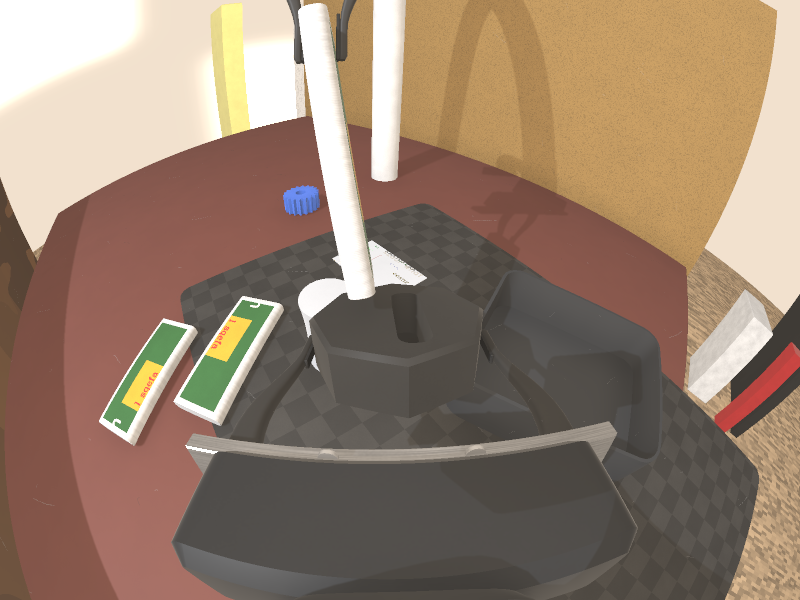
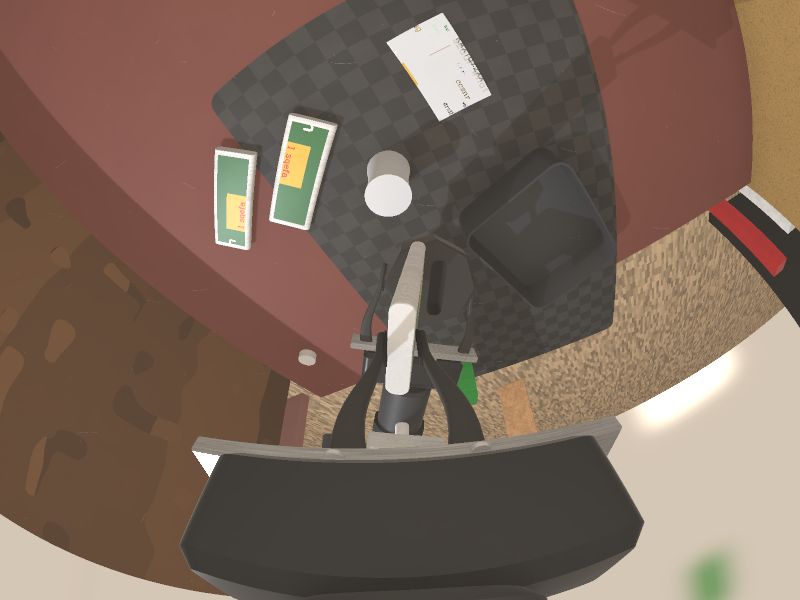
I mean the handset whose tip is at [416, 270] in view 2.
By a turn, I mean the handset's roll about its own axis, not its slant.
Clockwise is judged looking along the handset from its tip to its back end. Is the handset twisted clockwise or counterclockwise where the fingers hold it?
Counterclockwise

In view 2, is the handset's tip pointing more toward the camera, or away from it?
Away

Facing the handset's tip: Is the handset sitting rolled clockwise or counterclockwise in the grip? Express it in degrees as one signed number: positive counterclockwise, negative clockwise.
6
